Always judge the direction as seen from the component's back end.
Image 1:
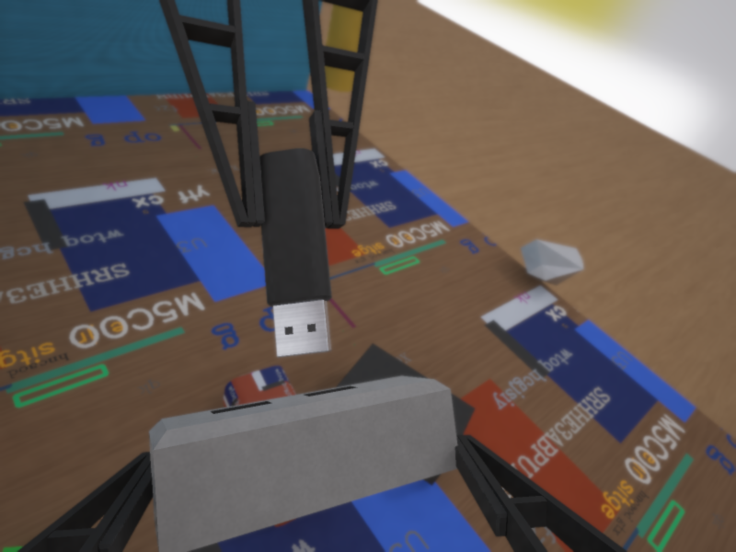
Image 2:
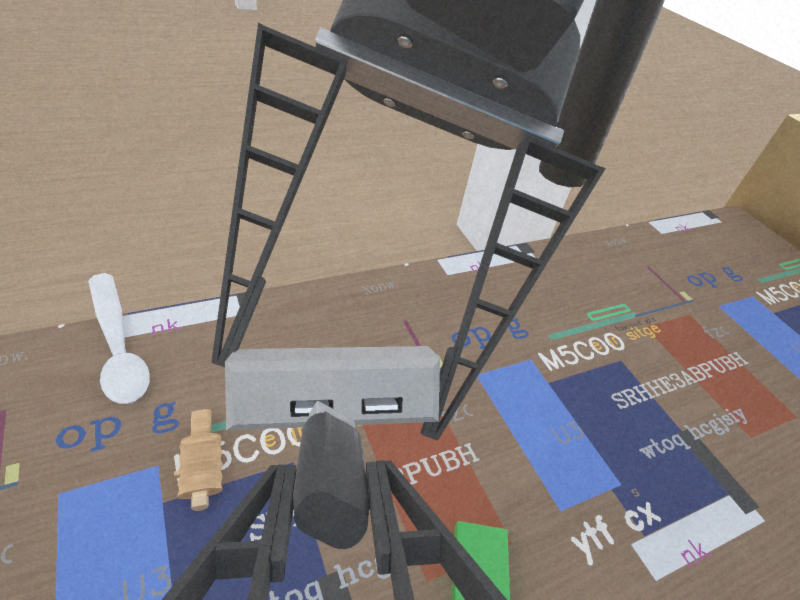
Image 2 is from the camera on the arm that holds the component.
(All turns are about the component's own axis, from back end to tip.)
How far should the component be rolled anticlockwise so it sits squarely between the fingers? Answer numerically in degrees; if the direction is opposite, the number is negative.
31.6
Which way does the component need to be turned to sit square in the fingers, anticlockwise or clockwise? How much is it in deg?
Anticlockwise, 31.6 deg
